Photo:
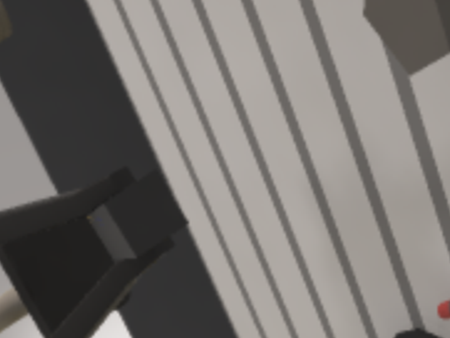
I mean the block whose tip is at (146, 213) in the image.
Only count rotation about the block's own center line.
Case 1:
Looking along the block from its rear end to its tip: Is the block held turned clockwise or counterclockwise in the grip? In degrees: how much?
0°
